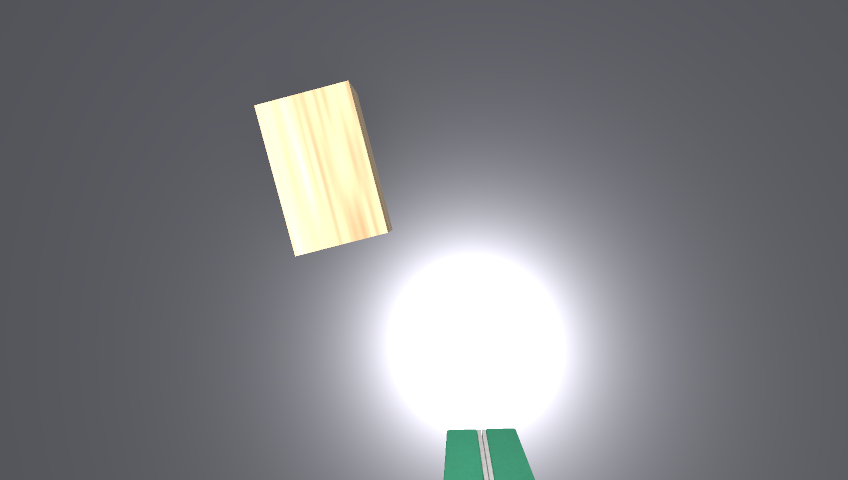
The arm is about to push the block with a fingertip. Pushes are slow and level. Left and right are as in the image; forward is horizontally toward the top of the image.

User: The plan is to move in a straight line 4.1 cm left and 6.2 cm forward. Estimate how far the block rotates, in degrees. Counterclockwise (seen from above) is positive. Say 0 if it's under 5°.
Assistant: -13
